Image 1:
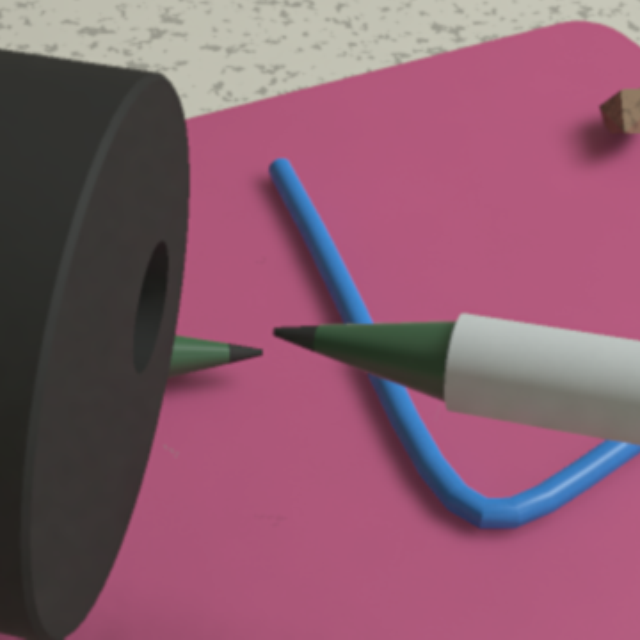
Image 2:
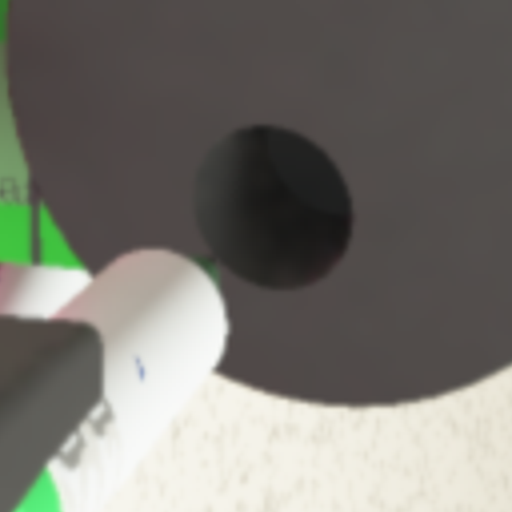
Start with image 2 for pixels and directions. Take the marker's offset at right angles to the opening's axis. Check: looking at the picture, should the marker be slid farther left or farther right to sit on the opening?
Farther right

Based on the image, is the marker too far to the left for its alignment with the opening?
Yes

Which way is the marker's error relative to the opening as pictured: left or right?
Left

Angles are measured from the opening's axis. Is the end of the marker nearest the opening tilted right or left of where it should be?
left

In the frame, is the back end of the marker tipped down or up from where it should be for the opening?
up

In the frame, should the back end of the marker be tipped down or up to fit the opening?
down

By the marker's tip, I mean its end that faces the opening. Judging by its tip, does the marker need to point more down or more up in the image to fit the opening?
up

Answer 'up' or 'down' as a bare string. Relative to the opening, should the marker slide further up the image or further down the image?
up

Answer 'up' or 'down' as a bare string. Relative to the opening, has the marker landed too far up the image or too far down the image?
down
